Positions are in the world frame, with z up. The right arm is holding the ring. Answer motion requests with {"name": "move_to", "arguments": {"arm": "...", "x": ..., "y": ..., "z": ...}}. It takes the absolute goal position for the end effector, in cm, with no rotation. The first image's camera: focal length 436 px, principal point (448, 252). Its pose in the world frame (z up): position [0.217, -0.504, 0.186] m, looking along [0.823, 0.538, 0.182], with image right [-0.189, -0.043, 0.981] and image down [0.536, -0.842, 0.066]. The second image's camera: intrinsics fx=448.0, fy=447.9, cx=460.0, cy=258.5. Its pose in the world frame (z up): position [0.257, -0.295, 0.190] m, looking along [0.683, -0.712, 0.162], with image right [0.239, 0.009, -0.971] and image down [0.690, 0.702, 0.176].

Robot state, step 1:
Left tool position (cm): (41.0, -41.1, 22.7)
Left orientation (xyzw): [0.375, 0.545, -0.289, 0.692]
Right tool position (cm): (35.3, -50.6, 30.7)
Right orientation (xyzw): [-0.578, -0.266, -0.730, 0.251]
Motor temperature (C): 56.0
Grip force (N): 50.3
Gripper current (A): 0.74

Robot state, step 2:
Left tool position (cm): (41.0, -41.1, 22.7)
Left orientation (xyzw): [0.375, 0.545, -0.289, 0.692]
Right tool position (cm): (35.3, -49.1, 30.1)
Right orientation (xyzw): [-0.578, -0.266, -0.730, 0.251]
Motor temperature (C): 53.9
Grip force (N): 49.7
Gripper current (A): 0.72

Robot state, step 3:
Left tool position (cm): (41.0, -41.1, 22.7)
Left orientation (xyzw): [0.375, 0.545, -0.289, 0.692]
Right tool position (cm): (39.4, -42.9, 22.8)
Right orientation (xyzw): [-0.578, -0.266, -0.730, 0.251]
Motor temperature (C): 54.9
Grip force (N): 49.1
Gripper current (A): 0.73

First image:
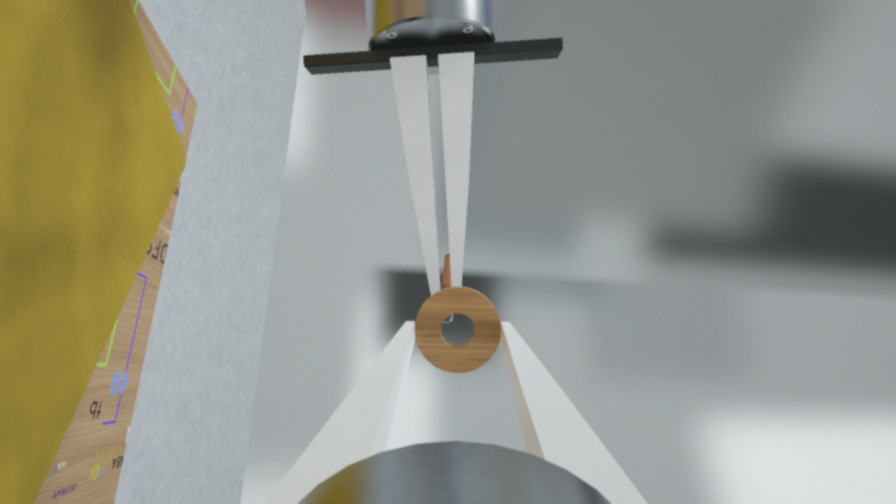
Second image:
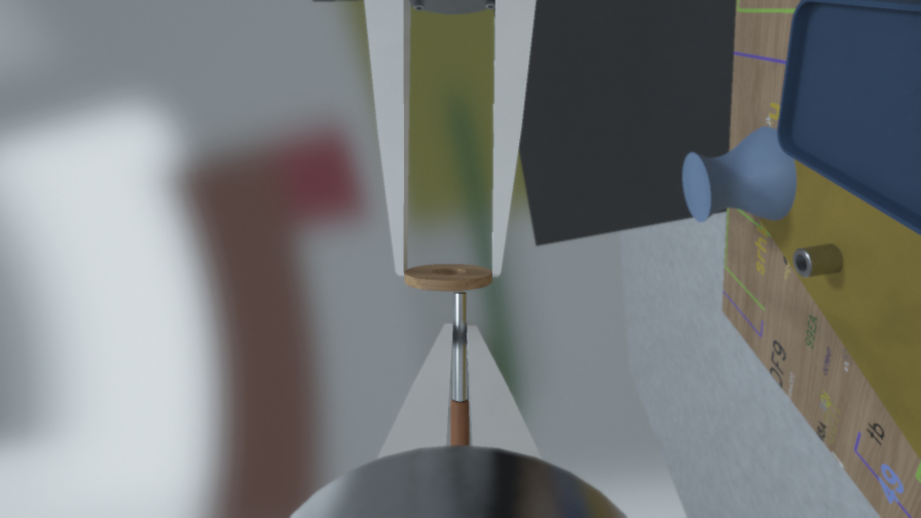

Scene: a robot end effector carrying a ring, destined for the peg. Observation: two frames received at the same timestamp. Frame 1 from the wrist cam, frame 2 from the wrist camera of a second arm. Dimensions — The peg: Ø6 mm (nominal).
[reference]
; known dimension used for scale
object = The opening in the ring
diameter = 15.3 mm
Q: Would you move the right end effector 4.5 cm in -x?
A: {"name": "move_to", "arguments": {"arm": "right", "x": 34.9, "y": -42.9, "z": 22.8}}
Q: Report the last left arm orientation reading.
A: [0.375, 0.545, -0.289, 0.692]
